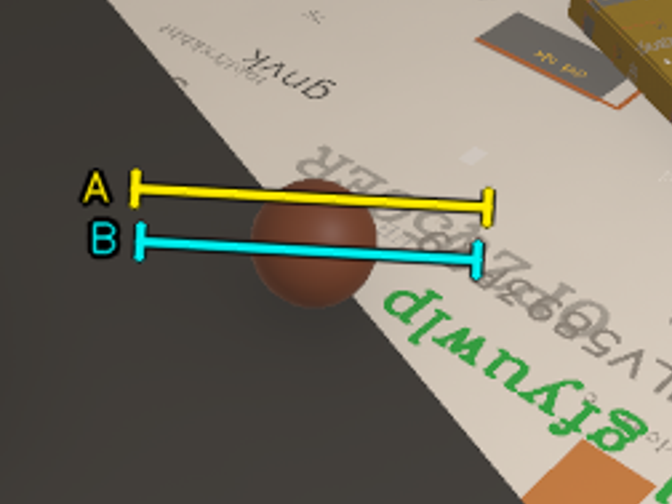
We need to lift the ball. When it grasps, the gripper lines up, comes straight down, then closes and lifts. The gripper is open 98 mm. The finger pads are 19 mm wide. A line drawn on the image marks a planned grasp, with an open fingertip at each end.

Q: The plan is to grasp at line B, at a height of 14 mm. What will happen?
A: It's held firmly, and lifts cleanly.
